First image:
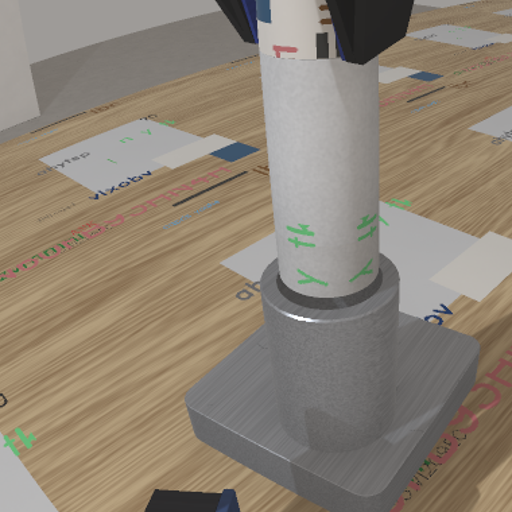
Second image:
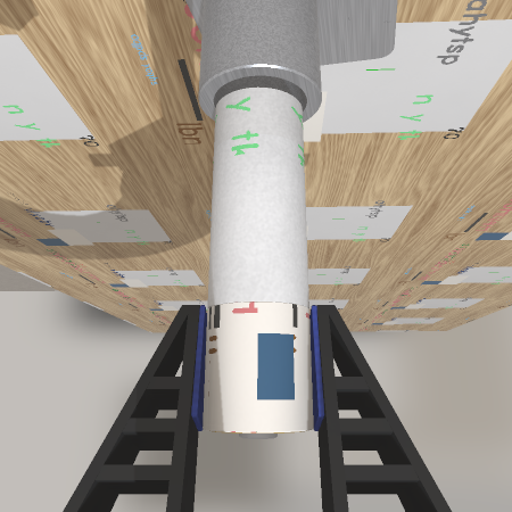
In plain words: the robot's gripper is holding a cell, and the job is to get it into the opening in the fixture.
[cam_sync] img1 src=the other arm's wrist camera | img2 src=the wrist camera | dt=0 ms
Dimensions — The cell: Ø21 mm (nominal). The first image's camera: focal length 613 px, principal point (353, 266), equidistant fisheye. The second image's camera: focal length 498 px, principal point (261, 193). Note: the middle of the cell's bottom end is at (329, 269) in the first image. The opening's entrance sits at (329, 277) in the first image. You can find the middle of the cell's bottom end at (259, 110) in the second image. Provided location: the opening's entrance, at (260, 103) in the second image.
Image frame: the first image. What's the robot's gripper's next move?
It's lined up and straight, so guide it straight in.
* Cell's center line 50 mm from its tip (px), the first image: (318, 31)
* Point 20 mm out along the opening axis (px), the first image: (325, 193)
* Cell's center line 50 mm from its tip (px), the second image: (258, 322)
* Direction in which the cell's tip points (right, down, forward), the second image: [0.00, -0.93, 0.37]
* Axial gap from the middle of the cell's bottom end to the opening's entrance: 2 mm
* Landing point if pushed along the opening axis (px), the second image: (259, 102)
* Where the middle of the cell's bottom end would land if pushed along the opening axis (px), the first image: (329, 278)
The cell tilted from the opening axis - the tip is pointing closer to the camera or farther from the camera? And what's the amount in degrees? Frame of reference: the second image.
0 deg
